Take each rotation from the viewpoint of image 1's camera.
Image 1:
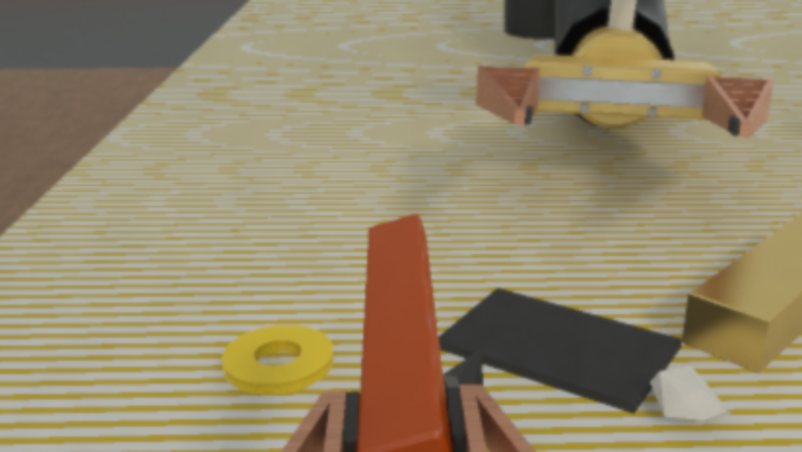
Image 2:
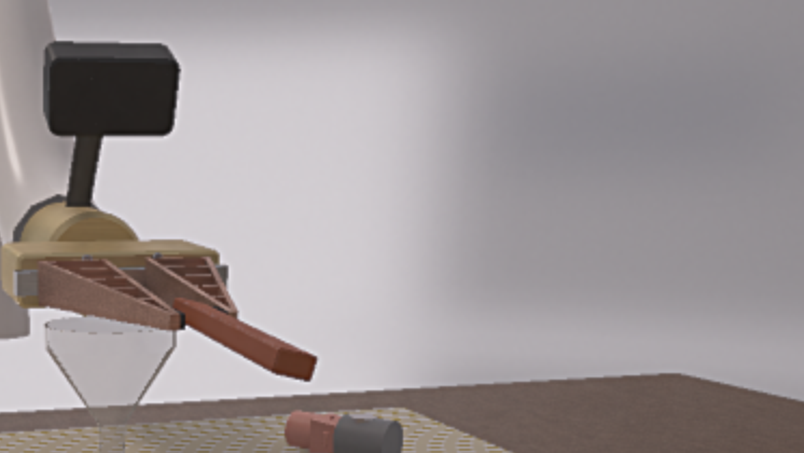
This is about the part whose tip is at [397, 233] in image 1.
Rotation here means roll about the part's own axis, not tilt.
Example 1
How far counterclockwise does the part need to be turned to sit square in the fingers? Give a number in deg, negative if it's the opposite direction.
-15

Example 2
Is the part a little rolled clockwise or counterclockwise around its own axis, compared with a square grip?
Counterclockwise
